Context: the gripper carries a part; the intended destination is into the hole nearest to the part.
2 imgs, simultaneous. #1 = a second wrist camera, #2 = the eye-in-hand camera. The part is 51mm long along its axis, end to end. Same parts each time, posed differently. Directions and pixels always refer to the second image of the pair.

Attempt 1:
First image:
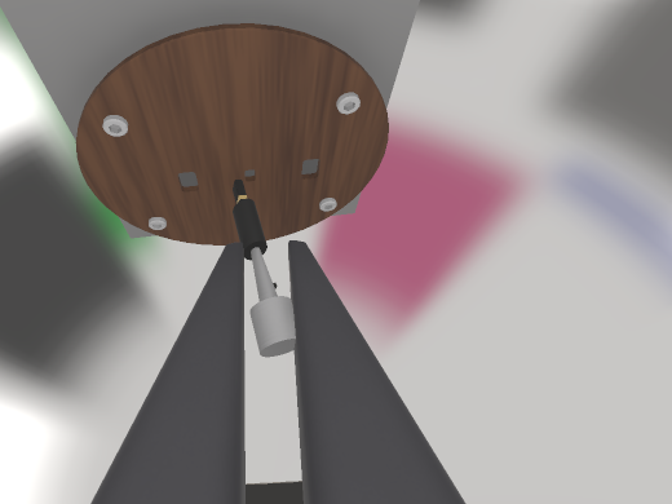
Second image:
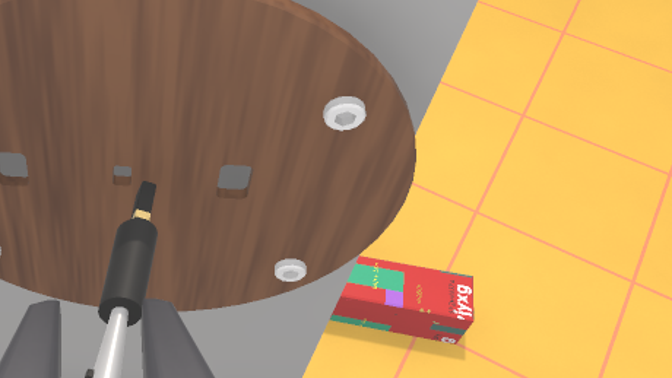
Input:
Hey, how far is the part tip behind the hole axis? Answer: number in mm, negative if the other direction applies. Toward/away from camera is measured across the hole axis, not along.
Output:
-0.3
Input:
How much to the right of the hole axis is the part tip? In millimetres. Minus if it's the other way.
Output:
4.2
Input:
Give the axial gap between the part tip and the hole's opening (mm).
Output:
2.7 mm

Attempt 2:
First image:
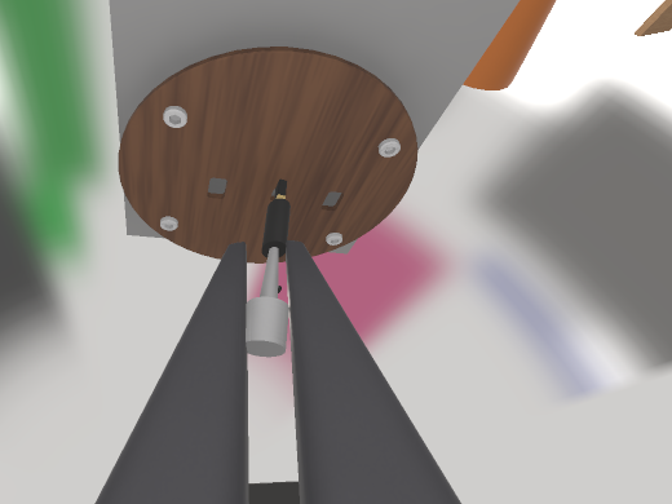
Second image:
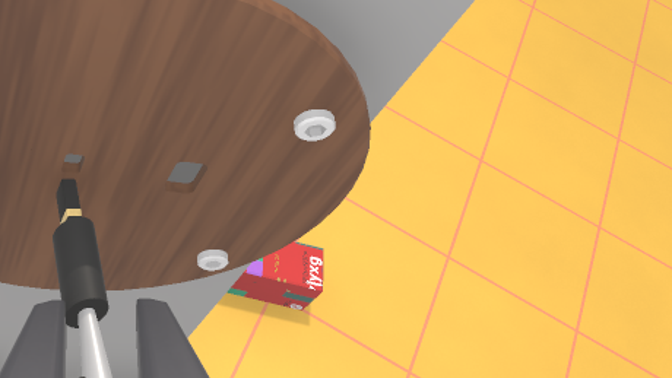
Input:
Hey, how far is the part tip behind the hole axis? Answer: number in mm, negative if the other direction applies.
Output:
5.8
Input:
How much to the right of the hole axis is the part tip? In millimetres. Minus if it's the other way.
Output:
-1.1
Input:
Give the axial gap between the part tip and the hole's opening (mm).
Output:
0.7 mm

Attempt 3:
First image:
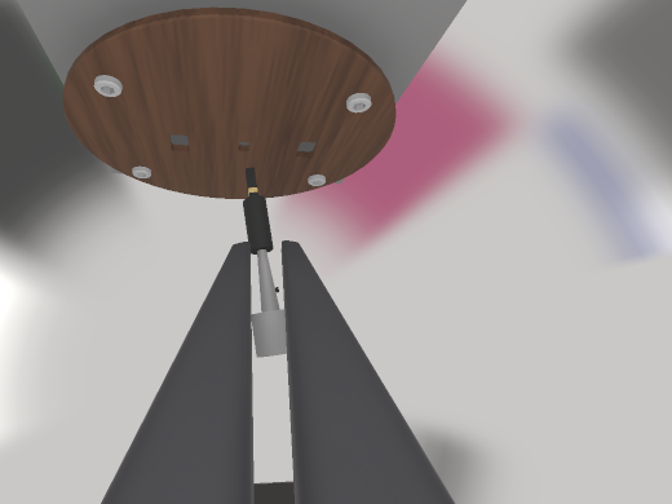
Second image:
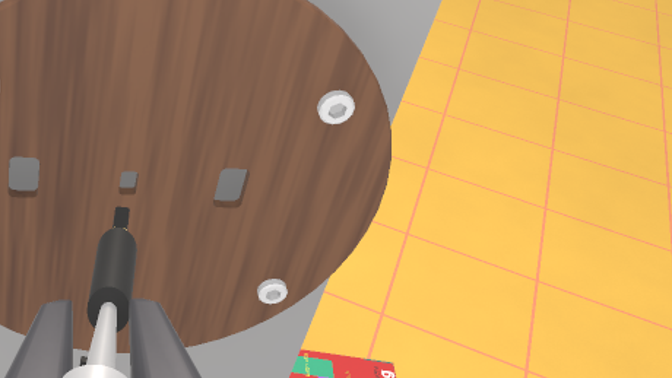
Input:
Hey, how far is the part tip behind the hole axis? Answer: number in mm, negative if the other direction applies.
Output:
0.7
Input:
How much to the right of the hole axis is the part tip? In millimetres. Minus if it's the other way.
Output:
-1.8
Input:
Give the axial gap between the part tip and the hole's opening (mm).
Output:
8.2 mm
